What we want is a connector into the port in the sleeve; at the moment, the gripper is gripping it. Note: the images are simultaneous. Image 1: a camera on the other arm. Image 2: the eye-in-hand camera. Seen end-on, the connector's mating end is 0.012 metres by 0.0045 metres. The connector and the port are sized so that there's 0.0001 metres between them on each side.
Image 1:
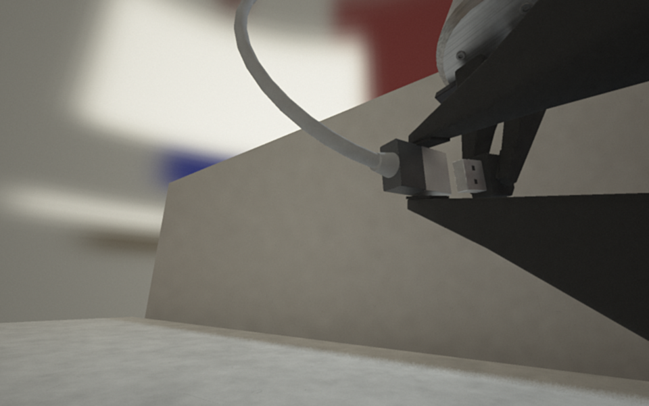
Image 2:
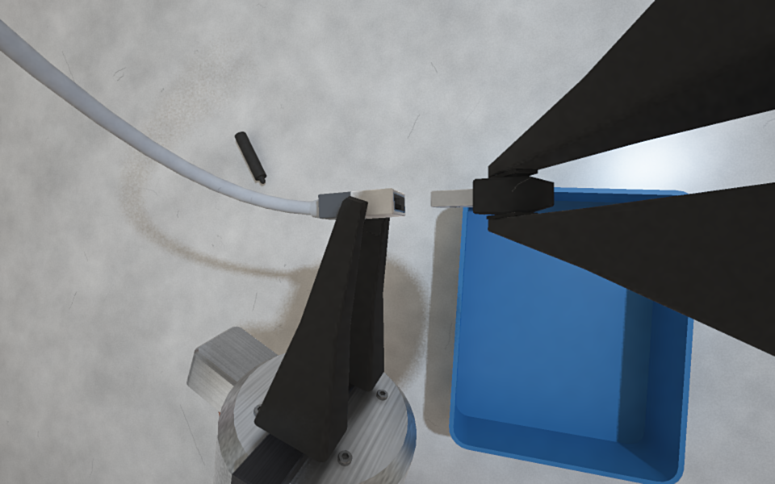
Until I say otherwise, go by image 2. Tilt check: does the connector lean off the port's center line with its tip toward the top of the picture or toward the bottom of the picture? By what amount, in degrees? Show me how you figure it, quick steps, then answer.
Tip at (436, 199)
30 mm back along its center line: (548, 195)
If it were straight, that would be at (547, 191)
The difference has a component of 3.4 px toward the bottom of the picture
At about 3.79 px/mm, that's 3.4 / 3.79 = 0.9 mm
Its back end leans asin(0.9 / 30) = 2° that way, so its tip points toward the top of the picture
Answer: Up, 2°
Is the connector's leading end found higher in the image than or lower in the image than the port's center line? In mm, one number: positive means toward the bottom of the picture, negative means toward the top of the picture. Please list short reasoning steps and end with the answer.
Tip at (436, 199), port at (399, 203)
Gap along the axis ≈ 11.8 mm
Pushed straight in, it lands at (397, 202)
Its miss has a component of 0.3 px toward the top of the picture
Scale that way ≈ 3.26 px/mm
Offset = 0.3 / 3.26 = 0.1 mm
Answer: -0.1
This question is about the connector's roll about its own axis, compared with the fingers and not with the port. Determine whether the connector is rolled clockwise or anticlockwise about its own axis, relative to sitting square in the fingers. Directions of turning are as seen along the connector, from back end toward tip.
Anticlockwise
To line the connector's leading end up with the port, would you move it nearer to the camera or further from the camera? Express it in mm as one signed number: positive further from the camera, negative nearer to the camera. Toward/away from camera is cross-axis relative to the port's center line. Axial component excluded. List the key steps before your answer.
Image 2: tip at (436, 199), port at (399, 203)
Image 1: tip at (459, 175), port at (439, 176)
Let g be the gap along the axis, d the offset away from image 2's camera, and s the offset downward in image 2
s ≈ -0.1 mm
In image 2 it looks 10.9 mm out along the axis: 0.97 g + 0.26 d = 10.9
In image 1 it looks -1.9 mm across the axis (down is positive): 0.93 d - 0.37 s = -1.9
Solving: g = 11.8 mm, d = -2.1 mm
Answer: 2.1
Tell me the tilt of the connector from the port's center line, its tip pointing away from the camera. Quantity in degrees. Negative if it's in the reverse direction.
6
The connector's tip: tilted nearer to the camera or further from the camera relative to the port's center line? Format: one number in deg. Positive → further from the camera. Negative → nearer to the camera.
6
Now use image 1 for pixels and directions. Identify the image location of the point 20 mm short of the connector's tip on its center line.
(490, 177)
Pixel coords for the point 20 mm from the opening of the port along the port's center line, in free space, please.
(473, 184)
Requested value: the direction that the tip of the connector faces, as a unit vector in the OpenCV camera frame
[-0.86, 0.02, -0.51]
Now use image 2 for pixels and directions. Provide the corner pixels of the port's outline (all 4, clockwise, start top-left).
(393, 193), (404, 197), (404, 211), (394, 209)
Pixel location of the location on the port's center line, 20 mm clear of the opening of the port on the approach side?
(465, 198)
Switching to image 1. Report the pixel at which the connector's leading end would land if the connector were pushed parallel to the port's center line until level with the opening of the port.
(439, 170)
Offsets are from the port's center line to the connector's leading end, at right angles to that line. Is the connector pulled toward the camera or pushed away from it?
pushed
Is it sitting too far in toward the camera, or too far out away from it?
Too far out away from it
